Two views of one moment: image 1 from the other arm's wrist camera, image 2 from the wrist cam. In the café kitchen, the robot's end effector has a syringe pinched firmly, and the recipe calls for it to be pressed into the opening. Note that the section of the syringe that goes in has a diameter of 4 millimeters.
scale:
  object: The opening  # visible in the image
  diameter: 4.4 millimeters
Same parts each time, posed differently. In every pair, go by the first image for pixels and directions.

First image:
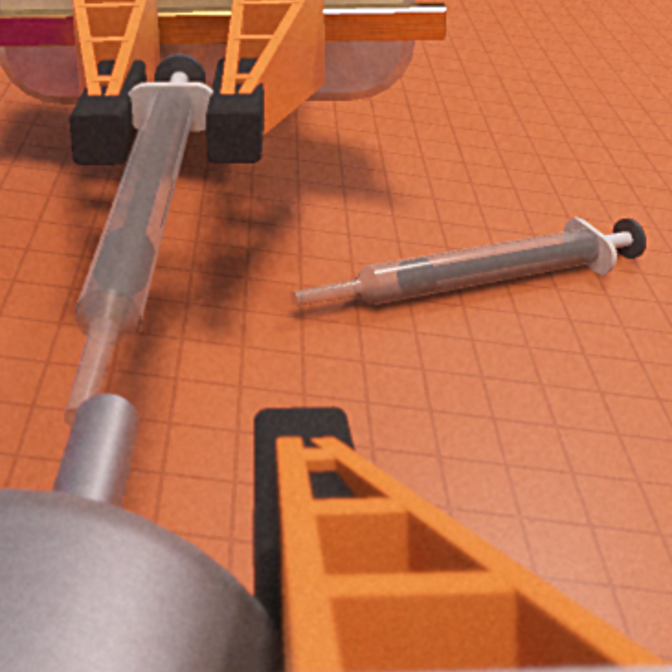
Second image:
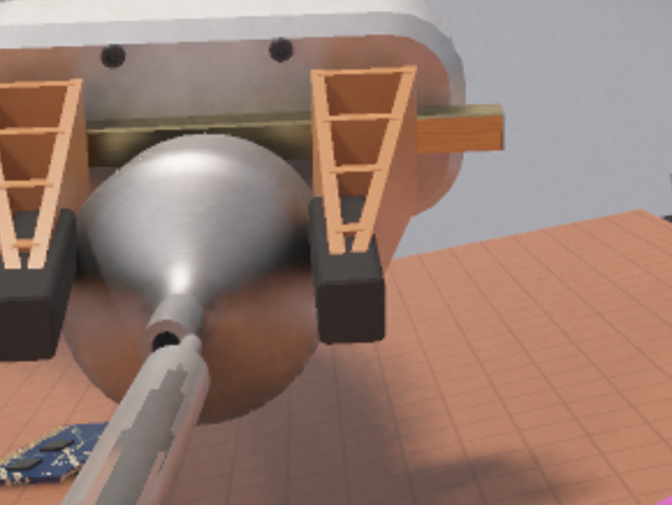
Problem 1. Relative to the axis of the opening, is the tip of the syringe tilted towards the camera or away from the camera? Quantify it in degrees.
away, 2°
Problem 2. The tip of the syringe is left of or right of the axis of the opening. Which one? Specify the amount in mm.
left, 4 mm
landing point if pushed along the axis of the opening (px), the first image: (76, 420)

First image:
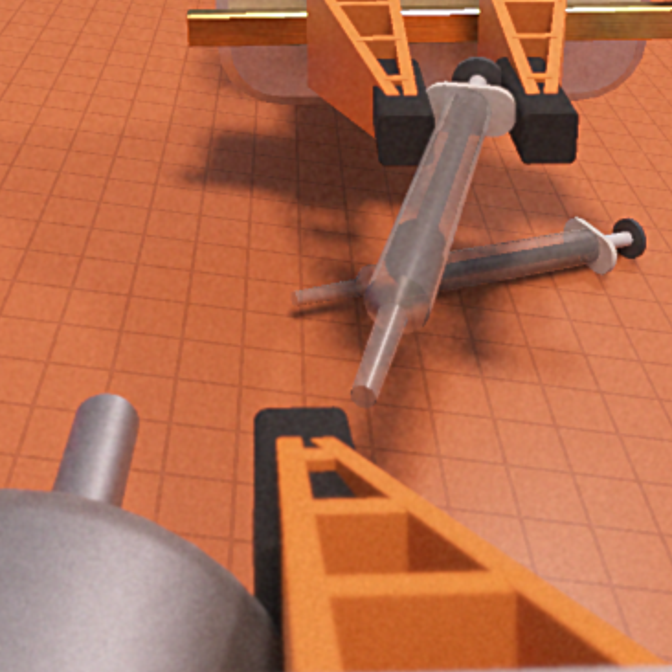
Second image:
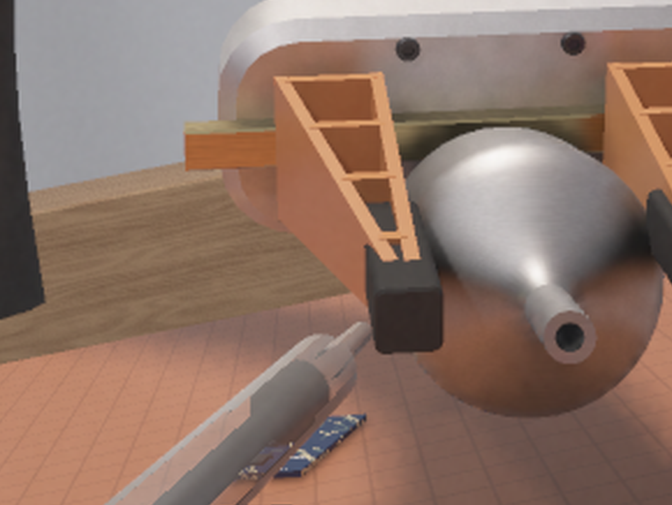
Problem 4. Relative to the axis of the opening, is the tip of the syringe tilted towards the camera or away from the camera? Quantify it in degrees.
away, 2°
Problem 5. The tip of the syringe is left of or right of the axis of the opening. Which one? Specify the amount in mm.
right, 30 mm
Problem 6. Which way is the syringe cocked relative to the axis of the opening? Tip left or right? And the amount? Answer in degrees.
left, 16°
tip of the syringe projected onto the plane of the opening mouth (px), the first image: (364, 406)

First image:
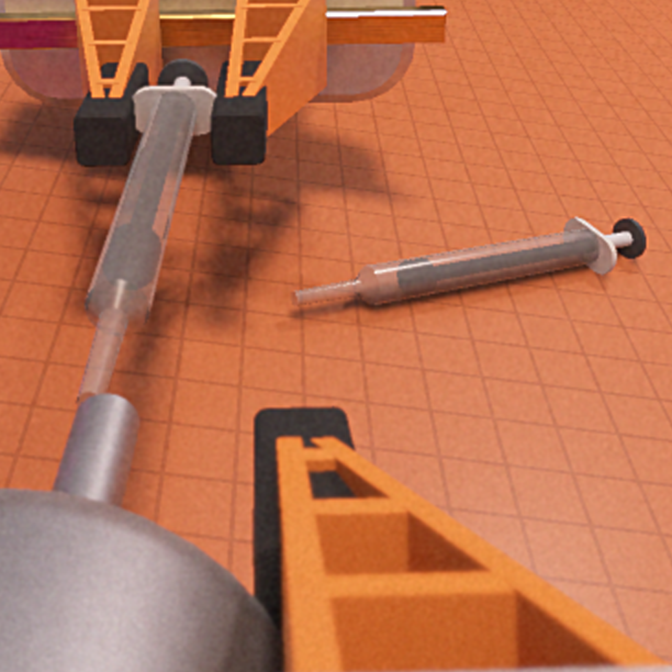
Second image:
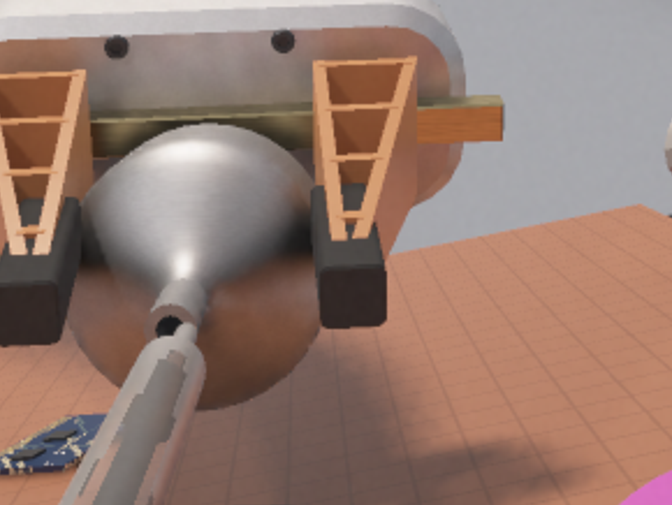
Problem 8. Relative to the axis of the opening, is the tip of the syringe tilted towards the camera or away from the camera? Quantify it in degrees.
away, 1°
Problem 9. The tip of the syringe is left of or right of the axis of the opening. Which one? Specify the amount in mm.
left, 3 mm
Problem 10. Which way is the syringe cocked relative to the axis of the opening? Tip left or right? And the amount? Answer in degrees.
0°
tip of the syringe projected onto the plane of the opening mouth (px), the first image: (84, 420)

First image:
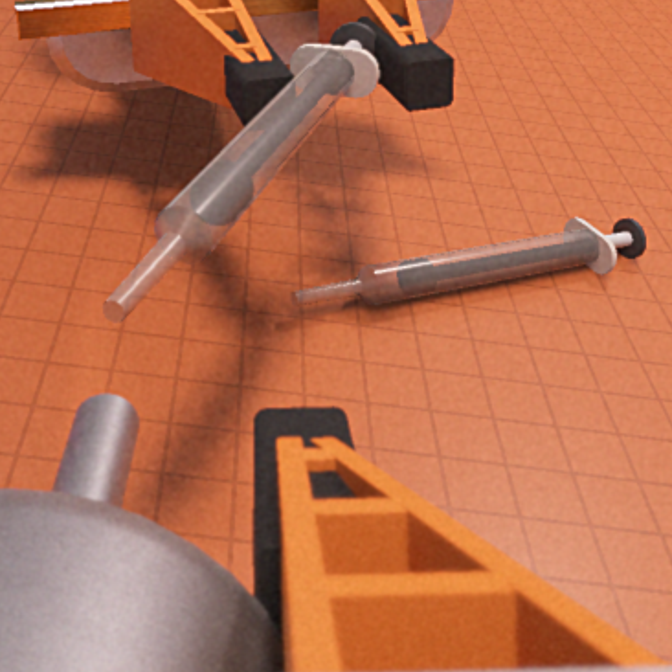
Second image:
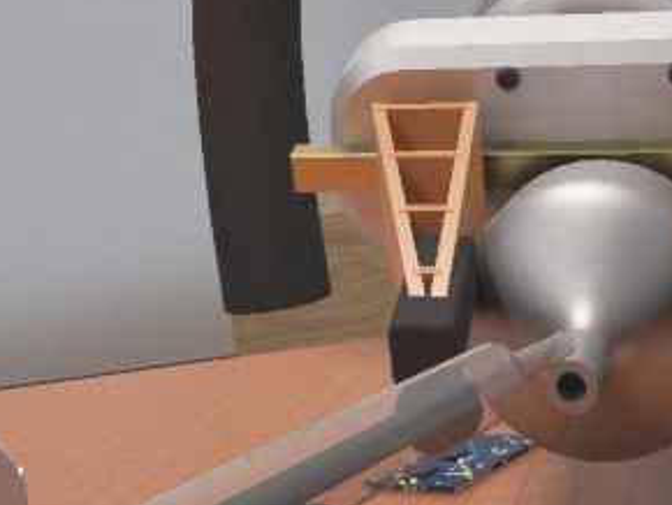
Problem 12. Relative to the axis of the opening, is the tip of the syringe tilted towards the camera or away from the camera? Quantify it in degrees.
away, 6°
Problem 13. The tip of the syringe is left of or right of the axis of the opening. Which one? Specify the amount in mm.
left, 3 mm
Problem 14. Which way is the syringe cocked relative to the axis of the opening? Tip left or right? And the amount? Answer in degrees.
left, 18°
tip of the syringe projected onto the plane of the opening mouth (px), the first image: (99, 359)

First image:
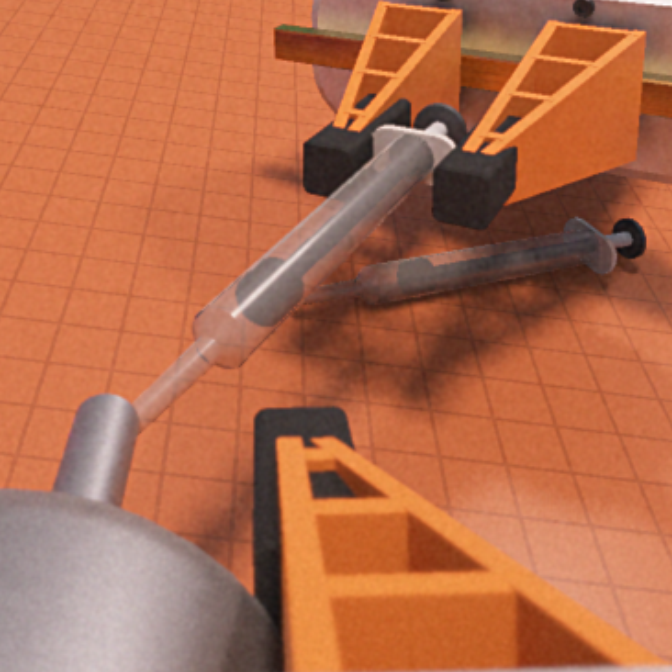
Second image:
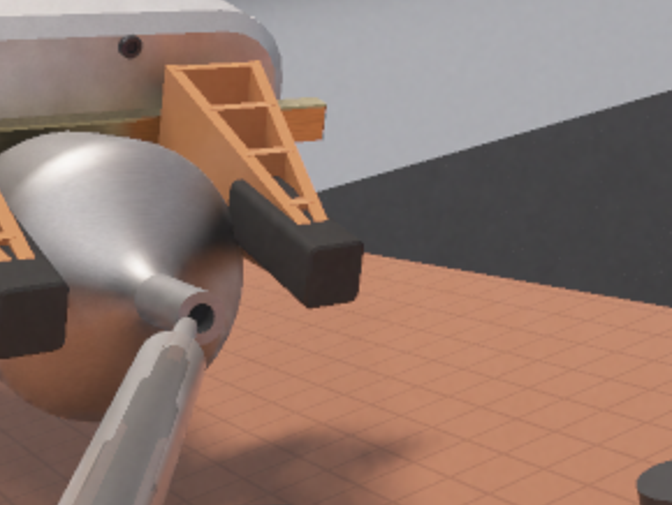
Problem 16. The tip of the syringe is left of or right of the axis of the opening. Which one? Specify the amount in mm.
right, 3 mm
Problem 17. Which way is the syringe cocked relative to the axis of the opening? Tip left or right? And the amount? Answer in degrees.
left, 27°
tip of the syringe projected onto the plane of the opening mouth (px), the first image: (130, 428)
